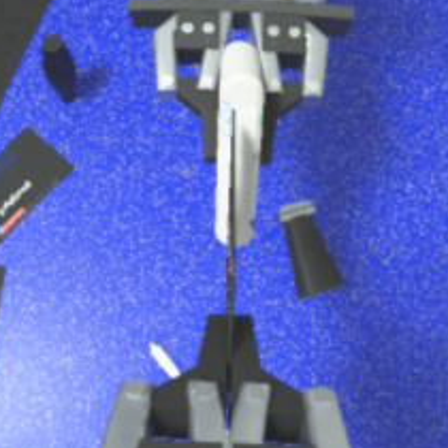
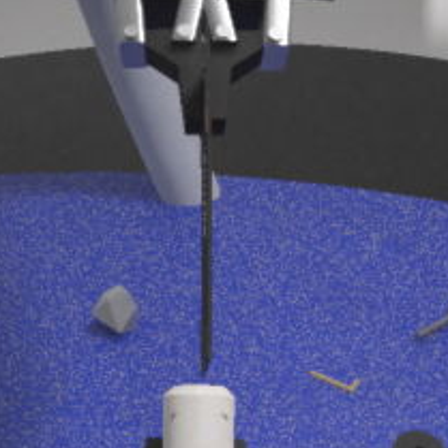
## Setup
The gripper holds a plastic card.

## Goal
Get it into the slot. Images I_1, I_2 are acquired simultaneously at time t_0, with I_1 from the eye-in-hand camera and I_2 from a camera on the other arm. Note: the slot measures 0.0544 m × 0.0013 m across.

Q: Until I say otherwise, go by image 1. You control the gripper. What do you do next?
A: It's lined up and straight, so push it straight in.
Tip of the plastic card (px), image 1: (230, 188)
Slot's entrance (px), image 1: (230, 178)
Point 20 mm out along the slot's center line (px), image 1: (230, 208)
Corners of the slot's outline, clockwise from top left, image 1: (231, 111), (235, 111), (229, 238), (226, 238)
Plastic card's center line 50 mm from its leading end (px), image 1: (229, 277)
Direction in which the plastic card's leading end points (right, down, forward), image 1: [0.05, -0.70, 0.71]
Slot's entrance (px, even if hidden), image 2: (205, 395)
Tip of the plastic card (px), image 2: (205, 369)
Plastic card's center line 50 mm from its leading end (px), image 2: (205, 188)
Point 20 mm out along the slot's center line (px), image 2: (205, 319)
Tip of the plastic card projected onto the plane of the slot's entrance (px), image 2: (205, 395)
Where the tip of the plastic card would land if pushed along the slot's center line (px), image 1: (230, 178)
